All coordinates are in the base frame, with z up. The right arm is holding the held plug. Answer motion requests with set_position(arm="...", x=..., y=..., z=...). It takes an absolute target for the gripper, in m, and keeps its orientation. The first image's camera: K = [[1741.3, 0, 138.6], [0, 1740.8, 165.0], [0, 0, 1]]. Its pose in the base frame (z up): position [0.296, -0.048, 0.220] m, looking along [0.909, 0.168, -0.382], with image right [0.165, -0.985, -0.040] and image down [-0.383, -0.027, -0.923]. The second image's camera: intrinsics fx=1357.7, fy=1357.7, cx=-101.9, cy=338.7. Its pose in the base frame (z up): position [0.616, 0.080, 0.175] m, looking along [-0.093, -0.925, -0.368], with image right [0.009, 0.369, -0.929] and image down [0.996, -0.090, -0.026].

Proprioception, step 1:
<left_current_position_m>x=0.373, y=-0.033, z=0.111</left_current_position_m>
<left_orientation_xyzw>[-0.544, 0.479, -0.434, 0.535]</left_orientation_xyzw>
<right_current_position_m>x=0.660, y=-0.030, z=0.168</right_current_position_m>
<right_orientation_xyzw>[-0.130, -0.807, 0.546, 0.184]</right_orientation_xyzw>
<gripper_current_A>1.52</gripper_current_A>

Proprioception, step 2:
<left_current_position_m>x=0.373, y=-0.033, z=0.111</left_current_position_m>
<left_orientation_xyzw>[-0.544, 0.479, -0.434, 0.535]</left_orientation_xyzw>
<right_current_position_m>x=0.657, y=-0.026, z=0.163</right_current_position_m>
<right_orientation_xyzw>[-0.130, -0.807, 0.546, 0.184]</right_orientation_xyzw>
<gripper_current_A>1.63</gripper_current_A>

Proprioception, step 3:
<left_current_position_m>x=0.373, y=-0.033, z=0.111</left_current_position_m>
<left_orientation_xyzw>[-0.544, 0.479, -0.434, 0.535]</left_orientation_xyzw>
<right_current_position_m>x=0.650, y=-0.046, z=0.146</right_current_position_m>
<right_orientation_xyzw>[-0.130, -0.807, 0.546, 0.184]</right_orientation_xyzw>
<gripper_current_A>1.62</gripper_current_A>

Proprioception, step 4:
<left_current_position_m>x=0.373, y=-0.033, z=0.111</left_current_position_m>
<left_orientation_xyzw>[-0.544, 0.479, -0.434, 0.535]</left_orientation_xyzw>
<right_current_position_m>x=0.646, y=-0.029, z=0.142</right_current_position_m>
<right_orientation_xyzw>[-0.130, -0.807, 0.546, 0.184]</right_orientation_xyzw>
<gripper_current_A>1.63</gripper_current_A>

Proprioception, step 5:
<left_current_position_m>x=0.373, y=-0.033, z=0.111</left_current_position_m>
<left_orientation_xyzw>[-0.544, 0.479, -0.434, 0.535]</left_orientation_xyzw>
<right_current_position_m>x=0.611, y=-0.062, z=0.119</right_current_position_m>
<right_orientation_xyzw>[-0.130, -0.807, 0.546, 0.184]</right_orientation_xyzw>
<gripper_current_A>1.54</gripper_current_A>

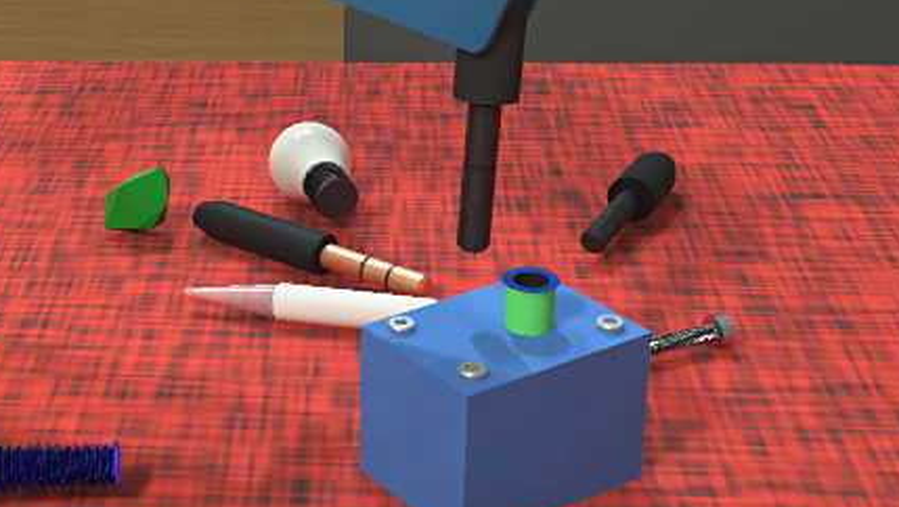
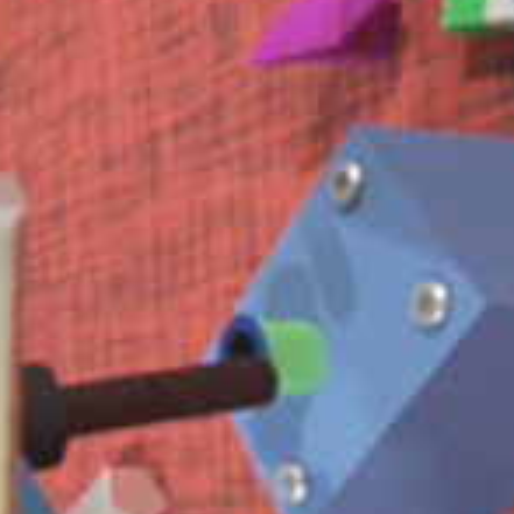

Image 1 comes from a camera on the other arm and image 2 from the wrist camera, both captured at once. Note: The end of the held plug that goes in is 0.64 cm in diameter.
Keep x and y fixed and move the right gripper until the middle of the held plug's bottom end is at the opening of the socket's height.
set_position(arm="right", x=0.611, y=-0.062, z=0.115)
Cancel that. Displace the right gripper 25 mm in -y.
set_position(arm="right", x=0.611, y=-0.087, z=0.119)
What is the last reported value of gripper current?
1.54 A
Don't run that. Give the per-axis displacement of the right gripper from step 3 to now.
x=-0.039, y=-0.016, z=-0.027
